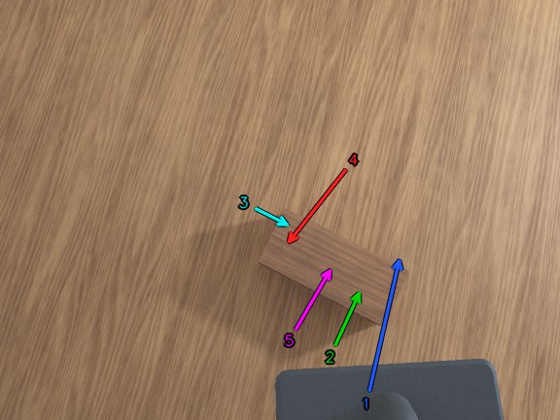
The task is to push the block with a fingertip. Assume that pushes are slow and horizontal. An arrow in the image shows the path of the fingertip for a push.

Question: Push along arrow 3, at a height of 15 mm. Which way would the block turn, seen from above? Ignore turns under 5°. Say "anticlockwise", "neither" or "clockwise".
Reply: neither
